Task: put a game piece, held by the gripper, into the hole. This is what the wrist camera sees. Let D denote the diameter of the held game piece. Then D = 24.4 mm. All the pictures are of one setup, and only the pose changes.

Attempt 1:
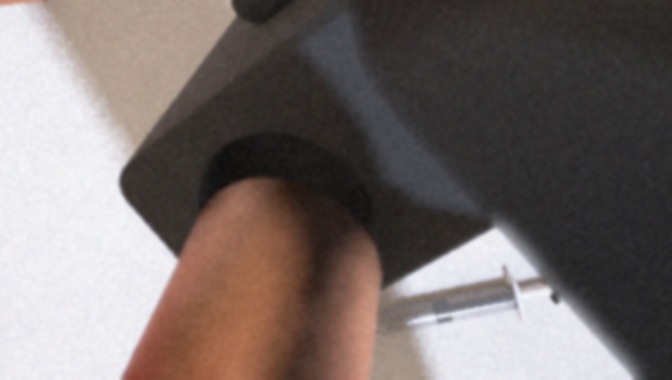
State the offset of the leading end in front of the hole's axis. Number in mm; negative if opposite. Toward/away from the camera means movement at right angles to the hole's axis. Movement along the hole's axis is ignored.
-1
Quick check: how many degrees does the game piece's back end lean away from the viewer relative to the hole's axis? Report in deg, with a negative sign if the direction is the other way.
0.3
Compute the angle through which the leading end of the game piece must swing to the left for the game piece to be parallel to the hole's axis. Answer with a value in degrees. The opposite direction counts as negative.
-0.6
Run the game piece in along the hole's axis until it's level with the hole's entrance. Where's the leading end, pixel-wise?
(295, 224)

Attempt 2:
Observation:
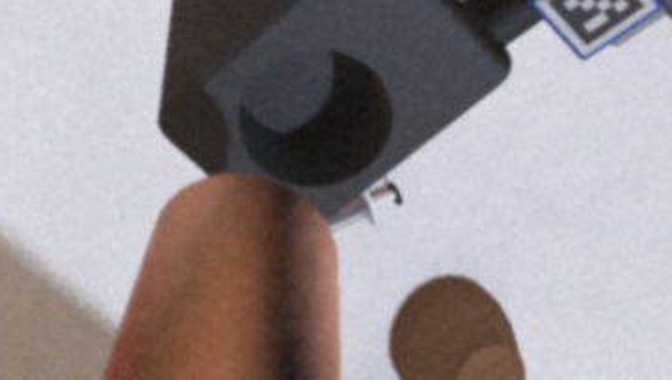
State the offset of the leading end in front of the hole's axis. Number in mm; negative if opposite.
-2
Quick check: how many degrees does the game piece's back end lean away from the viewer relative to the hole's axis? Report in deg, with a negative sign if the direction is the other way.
-1.8
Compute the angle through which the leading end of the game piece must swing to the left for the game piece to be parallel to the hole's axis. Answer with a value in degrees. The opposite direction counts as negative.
9.1
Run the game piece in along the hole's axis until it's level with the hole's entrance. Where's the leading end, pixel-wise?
(235, 141)

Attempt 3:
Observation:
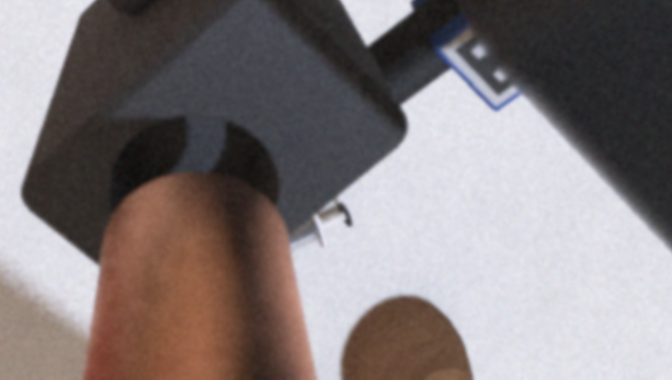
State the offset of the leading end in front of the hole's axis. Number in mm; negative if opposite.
0
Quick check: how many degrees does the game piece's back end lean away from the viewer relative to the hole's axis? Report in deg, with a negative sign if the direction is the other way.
0.0
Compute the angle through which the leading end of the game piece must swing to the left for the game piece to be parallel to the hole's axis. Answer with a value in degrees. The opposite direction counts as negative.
0.0
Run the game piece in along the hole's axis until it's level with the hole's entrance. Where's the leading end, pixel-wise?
(194, 190)

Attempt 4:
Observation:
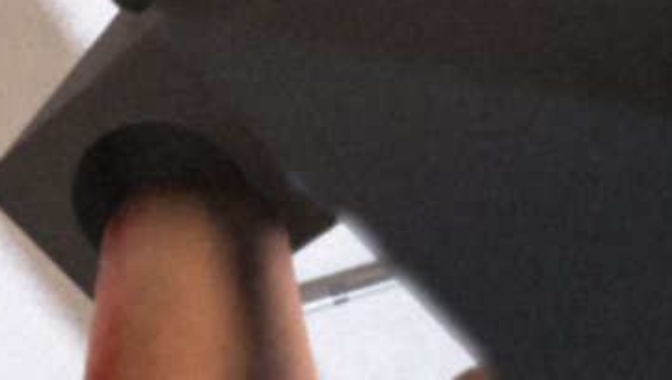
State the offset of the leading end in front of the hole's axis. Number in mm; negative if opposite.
-3
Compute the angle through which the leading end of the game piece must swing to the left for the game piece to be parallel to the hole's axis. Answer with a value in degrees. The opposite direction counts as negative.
-11.8
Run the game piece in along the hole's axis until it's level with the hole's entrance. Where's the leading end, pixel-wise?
(199, 237)

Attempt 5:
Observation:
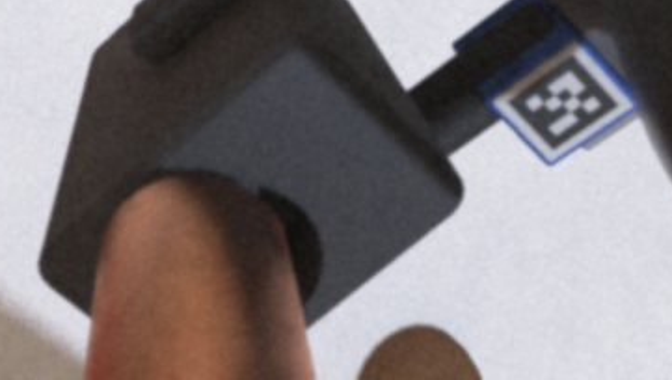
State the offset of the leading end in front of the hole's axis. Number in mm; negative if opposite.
3
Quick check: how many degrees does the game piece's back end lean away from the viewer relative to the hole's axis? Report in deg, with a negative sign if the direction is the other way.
-0.7
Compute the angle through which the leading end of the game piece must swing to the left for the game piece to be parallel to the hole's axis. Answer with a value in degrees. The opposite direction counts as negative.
-0.4
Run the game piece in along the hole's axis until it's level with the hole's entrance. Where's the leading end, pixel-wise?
(193, 248)

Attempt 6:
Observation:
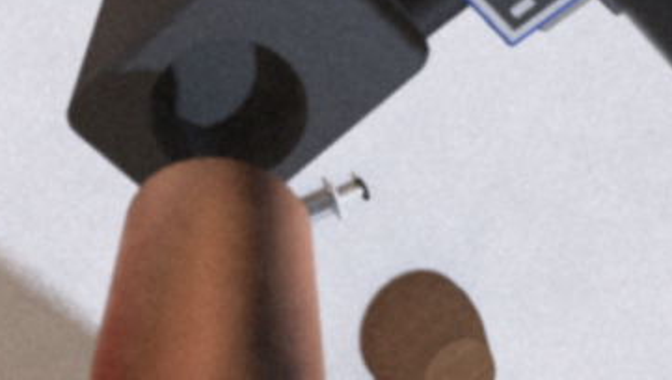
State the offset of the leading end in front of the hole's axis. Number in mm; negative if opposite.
-4
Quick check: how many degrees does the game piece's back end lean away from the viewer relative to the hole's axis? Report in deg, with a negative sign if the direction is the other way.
5.4
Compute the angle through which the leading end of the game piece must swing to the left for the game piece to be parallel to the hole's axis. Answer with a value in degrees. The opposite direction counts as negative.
5.2
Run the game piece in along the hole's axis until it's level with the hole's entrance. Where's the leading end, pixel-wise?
(212, 137)
